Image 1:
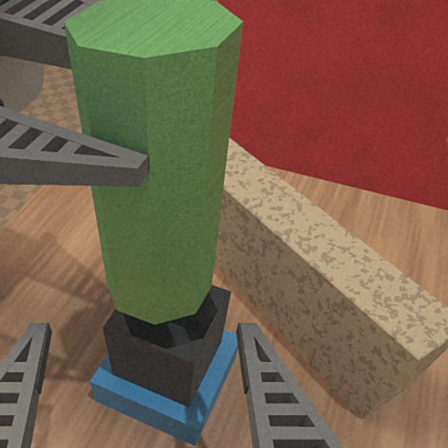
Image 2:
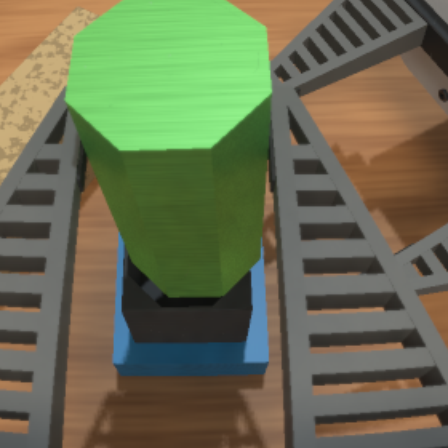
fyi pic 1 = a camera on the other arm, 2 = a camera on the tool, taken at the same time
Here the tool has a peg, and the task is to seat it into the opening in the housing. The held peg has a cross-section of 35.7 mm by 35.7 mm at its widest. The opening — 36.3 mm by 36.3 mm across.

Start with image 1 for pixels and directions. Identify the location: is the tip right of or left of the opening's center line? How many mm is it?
left, 4 mm

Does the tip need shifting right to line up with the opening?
yes

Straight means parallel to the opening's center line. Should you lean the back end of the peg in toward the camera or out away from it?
toward

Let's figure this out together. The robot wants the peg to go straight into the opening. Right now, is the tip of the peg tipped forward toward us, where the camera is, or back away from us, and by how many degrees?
Forward toward us, 3 degrees.

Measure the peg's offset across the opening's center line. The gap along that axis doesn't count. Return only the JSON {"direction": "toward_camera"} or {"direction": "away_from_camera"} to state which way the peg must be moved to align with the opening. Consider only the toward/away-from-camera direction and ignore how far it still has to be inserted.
{"direction": "away_from_camera"}
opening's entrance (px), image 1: (168, 308)
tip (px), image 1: (158, 283)
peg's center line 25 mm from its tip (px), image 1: (157, 227)
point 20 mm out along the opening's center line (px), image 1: (169, 273)
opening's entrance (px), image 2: (186, 250)
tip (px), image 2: (195, 236)
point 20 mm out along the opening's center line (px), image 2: (184, 222)
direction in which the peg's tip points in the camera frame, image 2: [0.06, 0.54, 0.84]
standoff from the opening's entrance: 16 mm
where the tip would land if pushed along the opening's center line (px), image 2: (197, 258)
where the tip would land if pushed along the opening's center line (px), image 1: (159, 311)

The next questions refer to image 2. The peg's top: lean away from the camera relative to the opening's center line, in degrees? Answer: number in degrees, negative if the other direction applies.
-1

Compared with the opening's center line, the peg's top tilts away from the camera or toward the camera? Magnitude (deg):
toward, 1°
